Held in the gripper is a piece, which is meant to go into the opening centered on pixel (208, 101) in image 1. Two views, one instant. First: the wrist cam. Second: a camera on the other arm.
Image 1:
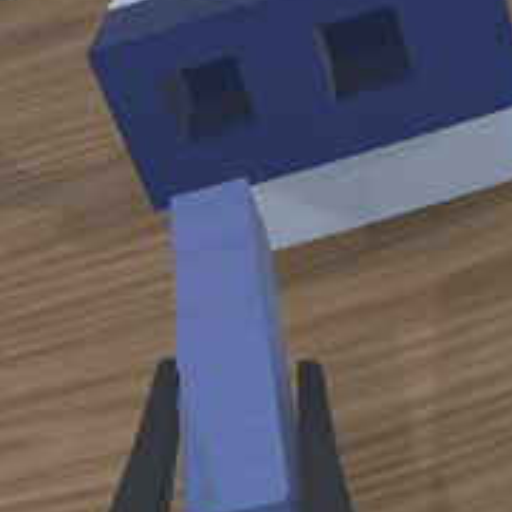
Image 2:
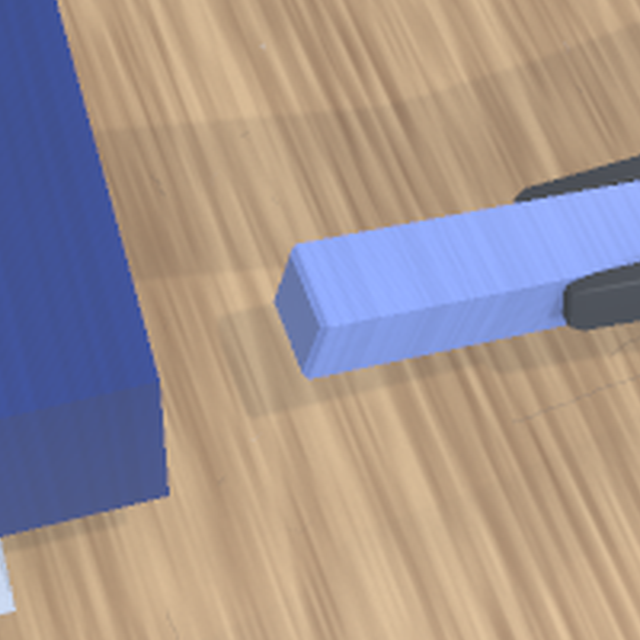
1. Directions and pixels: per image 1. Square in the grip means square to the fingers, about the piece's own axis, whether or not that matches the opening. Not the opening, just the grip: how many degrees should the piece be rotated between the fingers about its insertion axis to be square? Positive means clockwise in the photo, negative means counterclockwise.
16°
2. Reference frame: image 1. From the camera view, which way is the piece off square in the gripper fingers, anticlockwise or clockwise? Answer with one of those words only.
anticlockwise
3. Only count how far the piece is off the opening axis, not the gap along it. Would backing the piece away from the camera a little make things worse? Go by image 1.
Yes
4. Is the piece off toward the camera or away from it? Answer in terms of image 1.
away
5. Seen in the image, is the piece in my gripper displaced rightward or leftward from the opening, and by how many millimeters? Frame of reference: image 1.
Rightward, 5 mm
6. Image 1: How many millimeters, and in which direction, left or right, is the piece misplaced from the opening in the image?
5 mm, right
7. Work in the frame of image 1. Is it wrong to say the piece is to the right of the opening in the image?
No
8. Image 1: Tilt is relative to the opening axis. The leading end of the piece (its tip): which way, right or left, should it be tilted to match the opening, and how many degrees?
Right, 8°
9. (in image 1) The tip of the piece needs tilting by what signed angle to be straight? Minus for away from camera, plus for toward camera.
-8°
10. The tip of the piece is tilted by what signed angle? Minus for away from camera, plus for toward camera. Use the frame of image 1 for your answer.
+8°
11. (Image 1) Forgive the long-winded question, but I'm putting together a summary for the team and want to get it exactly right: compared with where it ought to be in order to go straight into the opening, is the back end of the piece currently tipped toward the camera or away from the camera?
Away
